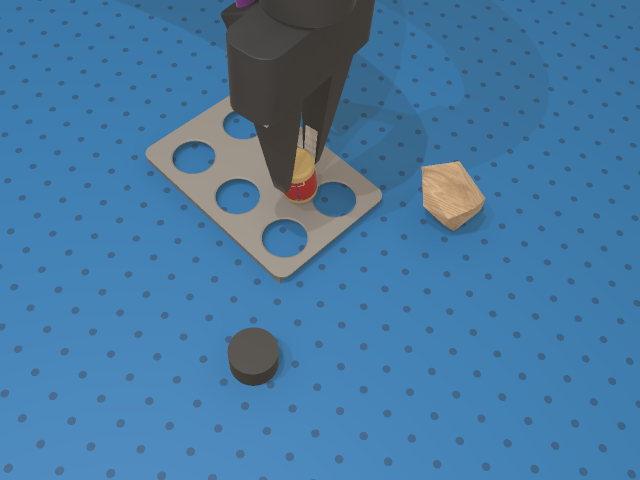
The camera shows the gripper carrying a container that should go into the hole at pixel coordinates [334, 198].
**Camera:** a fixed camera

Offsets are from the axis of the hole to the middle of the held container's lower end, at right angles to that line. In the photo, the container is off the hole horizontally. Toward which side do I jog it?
The right side
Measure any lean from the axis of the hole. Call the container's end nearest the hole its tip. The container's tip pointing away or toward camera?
away
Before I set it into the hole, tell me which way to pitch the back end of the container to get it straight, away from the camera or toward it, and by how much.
Away from the camera by 8°
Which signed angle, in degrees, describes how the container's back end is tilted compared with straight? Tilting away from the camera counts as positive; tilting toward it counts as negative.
-8°
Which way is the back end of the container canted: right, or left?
It's canted left.
